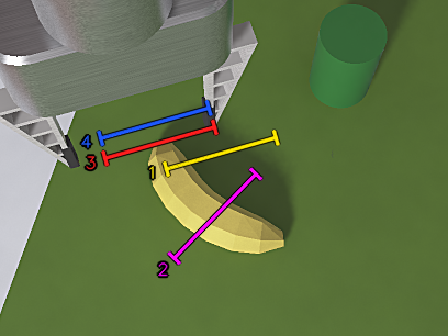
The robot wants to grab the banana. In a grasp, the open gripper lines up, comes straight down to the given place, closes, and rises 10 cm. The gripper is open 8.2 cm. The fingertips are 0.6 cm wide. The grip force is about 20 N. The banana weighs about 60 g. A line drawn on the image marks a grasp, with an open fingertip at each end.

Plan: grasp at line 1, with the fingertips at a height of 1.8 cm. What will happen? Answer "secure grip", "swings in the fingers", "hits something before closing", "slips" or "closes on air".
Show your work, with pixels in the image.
Open fingertips: (166, 169) and (275, 137)
Way in: a finger hits the banana at (165, 170).
Answer: hits something before closing
